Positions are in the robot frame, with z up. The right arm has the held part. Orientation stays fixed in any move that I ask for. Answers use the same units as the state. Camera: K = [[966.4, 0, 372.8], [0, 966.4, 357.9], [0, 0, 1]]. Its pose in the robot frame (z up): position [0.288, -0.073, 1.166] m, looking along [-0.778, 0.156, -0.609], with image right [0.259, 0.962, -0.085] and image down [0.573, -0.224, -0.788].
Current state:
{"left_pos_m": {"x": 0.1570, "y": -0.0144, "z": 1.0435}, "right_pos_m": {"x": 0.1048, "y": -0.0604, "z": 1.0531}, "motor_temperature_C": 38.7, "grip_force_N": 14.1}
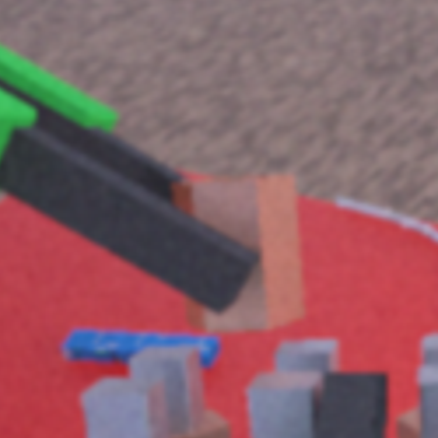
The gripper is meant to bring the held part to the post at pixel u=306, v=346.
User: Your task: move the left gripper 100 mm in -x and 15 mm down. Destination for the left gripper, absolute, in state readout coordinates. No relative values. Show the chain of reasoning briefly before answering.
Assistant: Now at {"x": 0.1570, "y": -0.0144, "z": 1.0435}
Move by {"x": -0.1000, "y": 0.0000, "z": -0.0150}
x: 0.1570 - 0.1000 = 0.0570
y: -0.0144 + 0.0000 = -0.0144
z: 1.0435 - 0.0150 = 1.0285
Answer: {"x": 0.0570, "y": -0.0144, "z": 1.0285}
